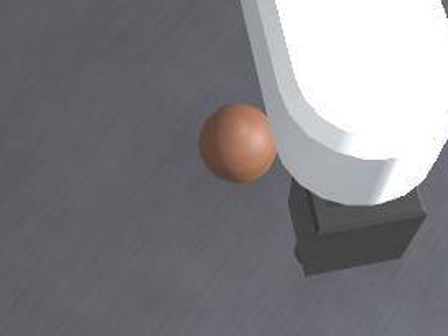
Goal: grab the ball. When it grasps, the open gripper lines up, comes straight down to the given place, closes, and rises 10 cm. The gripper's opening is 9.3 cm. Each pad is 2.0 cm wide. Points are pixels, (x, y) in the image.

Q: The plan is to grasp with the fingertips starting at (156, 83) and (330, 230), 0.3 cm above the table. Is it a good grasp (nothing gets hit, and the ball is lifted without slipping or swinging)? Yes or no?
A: Yes
